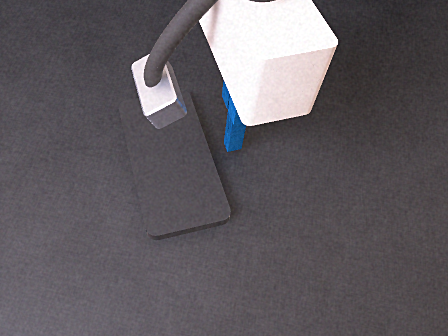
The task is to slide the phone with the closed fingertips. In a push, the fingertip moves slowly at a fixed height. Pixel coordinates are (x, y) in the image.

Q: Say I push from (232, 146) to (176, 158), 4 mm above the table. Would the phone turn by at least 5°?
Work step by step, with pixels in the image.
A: In the image, it goes mostly left.
The center of mass is at (170, 157).
The push's line passes through the center of mass.
Pushing left, through the center of mass, slides it with almost no turn.
Answer: No
